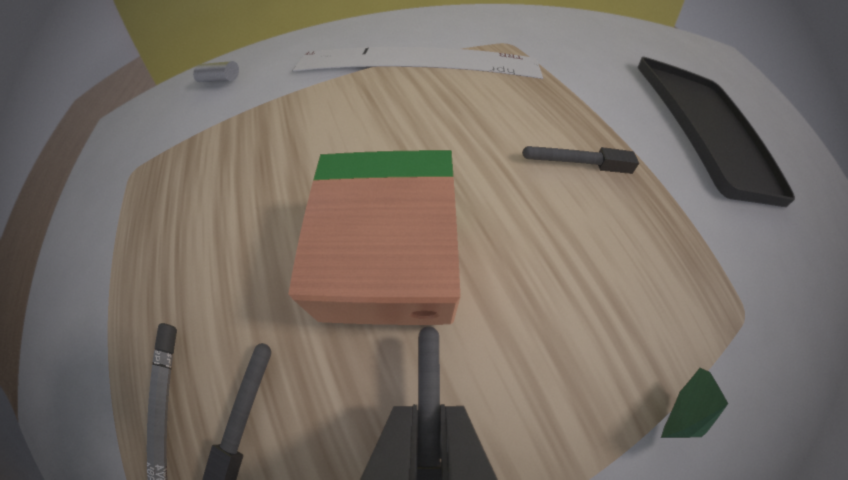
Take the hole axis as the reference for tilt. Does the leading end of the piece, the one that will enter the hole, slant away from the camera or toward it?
toward
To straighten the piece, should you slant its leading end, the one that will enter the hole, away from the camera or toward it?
away
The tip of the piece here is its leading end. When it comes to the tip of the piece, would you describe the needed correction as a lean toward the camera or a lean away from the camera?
Away
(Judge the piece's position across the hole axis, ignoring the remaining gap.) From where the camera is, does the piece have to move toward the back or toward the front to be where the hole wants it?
front
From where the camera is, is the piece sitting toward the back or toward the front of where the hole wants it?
back
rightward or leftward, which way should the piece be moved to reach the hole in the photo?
leftward
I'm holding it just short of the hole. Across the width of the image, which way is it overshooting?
To the right.
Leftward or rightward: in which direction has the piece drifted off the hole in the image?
Rightward
